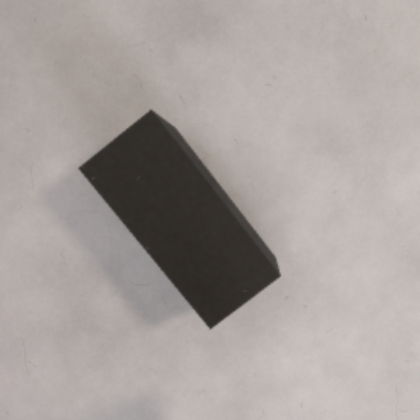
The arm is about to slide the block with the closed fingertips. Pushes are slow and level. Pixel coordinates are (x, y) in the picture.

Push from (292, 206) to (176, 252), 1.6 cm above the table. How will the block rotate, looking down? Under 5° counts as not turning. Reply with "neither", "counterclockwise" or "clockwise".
clockwise
